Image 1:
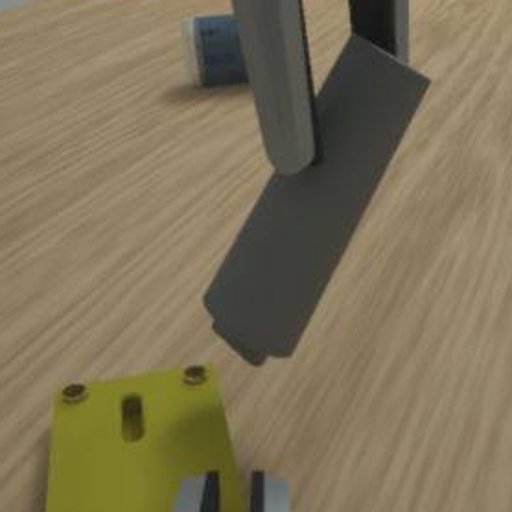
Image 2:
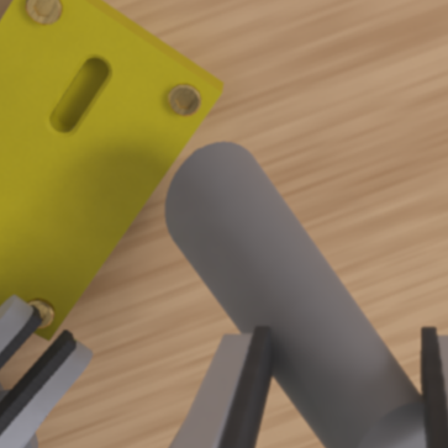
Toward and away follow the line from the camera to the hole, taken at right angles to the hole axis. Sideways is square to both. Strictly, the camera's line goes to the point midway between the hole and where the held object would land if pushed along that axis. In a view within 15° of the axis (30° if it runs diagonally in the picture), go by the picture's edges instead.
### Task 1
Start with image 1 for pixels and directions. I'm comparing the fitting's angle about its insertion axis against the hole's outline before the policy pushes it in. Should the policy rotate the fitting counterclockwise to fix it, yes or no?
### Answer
No.

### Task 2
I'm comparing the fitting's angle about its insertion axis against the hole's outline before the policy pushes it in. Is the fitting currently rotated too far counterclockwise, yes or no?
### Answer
Yes.

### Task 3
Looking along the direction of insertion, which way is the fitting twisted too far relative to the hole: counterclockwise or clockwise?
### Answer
counterclockwise

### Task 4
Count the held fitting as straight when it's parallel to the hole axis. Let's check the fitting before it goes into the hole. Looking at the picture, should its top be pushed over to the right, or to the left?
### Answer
Left

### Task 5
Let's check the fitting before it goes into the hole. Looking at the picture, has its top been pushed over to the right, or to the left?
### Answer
Right

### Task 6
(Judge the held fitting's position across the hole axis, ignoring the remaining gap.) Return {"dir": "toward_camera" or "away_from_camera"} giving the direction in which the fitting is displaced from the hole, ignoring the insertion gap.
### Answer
{"dir": "away_from_camera"}

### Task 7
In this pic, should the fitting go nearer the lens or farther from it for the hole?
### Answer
Nearer

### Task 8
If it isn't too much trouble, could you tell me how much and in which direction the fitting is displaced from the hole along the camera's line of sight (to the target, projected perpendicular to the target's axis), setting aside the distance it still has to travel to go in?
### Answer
2.9 mm away from the camera

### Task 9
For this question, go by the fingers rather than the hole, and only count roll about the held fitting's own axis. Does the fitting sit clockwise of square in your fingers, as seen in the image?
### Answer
Yes

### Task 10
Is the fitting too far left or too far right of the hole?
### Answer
right

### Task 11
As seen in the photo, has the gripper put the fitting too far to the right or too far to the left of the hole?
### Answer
It has put it too far to the right.
